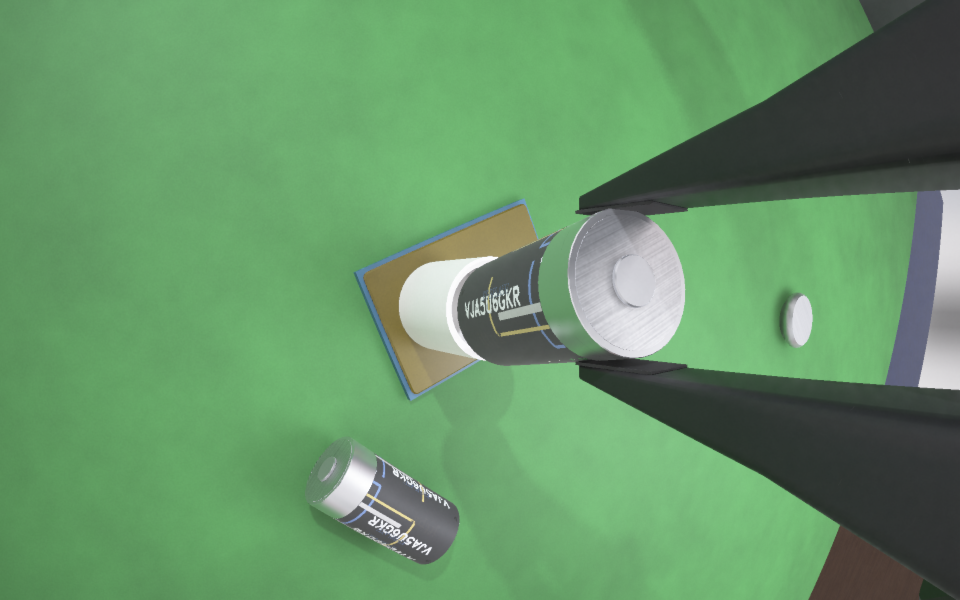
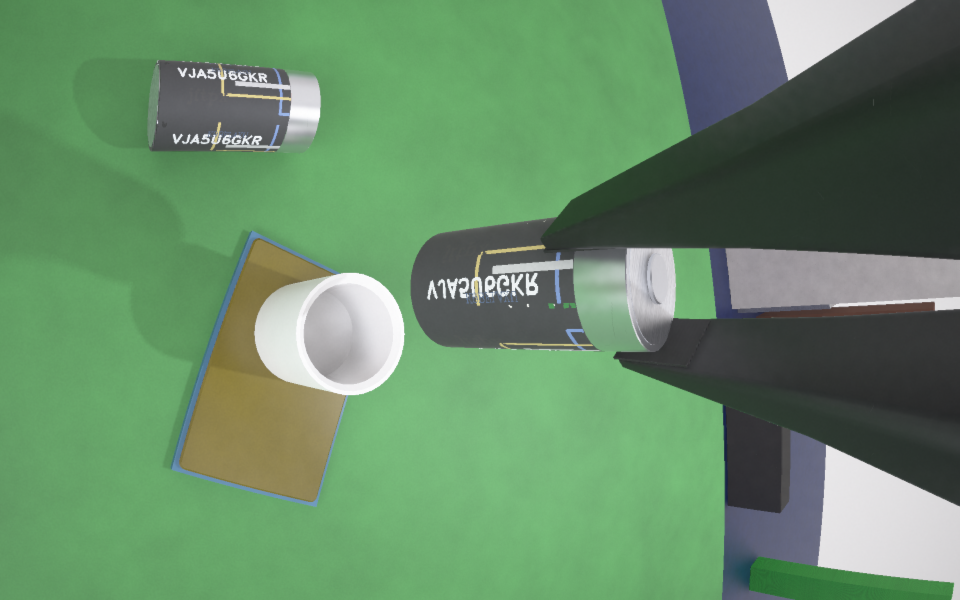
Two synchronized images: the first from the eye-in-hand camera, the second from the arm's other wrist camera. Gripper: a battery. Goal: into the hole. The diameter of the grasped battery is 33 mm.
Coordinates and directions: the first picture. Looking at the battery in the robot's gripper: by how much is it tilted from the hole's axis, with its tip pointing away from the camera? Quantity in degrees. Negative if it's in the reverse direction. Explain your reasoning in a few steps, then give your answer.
If it were straight, the battery would be seen about 34° from end-on
It's seen about 27° from end-on
Its back end leans 34 - 27 = 7° toward the camera, so its tip points away from the camera
Final answer: 7
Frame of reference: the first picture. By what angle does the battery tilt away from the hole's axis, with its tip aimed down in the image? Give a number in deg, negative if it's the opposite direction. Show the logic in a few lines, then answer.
Tip at (506, 312)
50 mm back along its center line: (602, 288)
If it were straight, that would be at (623, 320)
The difference has a component of 29.8 px up in the image
At about 4.28 px/mm, that's 29.8 / 4.28 = 7.0 mm
Its back end leans asin(7.0 / 50) = 8° that way, so its tip points down in the image
Final answer: 8
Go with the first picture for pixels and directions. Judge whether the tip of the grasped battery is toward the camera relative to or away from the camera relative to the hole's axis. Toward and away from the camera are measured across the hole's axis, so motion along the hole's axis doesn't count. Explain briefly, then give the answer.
The first picture: tip at (506, 312), hole at (492, 308)
The second picture: tip at (450, 289), hole at (352, 333)
Let g be the gap along the axis, d the offset away from the first picture's camera, and s the offset downward in the first picture
s ≈ 1.0 mm
In the first picture it looks 4.3 mm out along the axis: 0.54 g + 0.84 d = 4.3
In the second picture it looks 27.7 mm out along the axis: 0.46 g - 0.66 d - 0.6 s = 27.7
Solving: g = 35.8 mm, d = -17.9 mm
Final answer: Toward
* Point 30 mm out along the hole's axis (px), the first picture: (540, 311)
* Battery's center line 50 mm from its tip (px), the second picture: (611, 281)
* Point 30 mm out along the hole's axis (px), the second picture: (401, 334)
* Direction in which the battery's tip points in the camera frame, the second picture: [-0.79, 0.03, 0.61]
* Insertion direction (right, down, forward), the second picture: [-0.66, 0.05, 0.75]
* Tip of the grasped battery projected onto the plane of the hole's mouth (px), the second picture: (386, 296)
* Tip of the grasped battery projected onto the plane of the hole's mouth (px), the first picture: (451, 308)
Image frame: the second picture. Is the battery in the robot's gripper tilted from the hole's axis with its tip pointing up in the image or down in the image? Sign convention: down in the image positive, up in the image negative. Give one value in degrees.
-2
